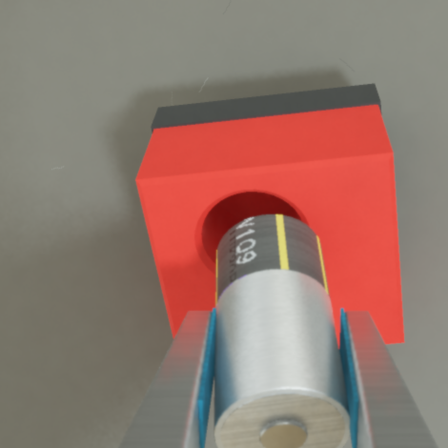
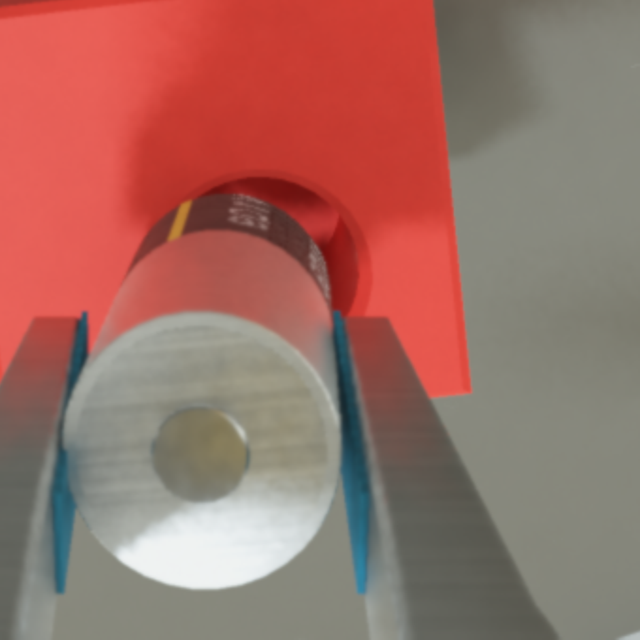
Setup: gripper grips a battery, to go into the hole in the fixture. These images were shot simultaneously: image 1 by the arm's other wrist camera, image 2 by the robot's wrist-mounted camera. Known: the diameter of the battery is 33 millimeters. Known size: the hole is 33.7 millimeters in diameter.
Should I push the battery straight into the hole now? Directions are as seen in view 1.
Not yet. Tilt the battery's back end 4 degrees left and 7 degrees toward the camera, pivoting on its tip. Shift the battery 5.3 mm left. Then slide it straight in.
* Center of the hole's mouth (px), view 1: x=253, y=239
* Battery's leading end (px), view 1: x=269, y=254
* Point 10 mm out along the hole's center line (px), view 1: x=252, y=258
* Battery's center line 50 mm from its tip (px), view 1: x=280, y=393
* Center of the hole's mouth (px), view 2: x=259, y=277
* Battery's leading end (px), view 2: x=228, y=294
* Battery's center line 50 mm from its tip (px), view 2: x=207, y=414
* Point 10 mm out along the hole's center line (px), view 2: x=261, y=303
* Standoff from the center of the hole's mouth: 7.3 mm
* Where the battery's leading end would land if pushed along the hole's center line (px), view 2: x=227, y=276
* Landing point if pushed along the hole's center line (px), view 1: x=269, y=240
